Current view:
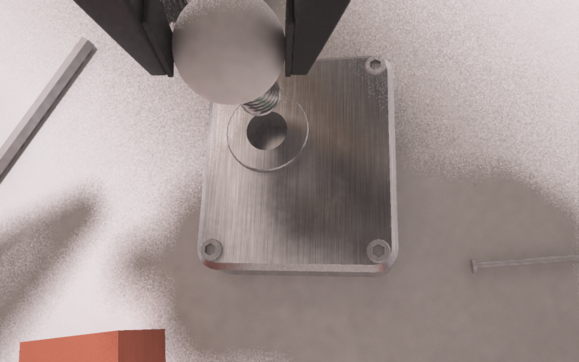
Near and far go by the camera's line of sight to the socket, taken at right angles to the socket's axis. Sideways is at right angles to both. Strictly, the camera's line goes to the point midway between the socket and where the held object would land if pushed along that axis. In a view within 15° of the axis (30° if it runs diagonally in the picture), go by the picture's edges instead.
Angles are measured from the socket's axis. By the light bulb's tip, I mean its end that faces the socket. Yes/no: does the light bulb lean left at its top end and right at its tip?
yes

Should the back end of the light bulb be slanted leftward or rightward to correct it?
It should be slanted rightward.

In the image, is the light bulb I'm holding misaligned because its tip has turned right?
Yes

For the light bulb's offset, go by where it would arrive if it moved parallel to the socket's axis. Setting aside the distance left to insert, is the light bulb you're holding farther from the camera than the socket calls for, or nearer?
Farther

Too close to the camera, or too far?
Too far.

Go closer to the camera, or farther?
Closer.

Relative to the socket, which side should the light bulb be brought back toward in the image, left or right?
Left

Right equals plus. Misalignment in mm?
3.2 mm
